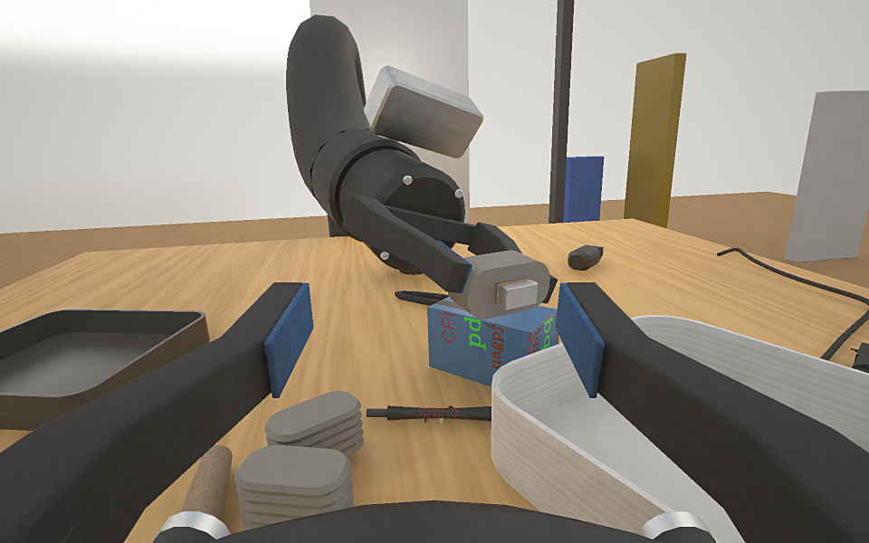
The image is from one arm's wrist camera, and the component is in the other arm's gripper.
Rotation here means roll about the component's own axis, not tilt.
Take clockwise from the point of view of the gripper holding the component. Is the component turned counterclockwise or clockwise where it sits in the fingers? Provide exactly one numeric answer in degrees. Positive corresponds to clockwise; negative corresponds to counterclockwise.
17

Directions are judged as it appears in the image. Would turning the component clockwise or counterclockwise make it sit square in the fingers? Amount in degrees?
clockwise, 17°

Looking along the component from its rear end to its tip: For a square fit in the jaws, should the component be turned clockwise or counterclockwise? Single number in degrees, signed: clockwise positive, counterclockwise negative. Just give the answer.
-17
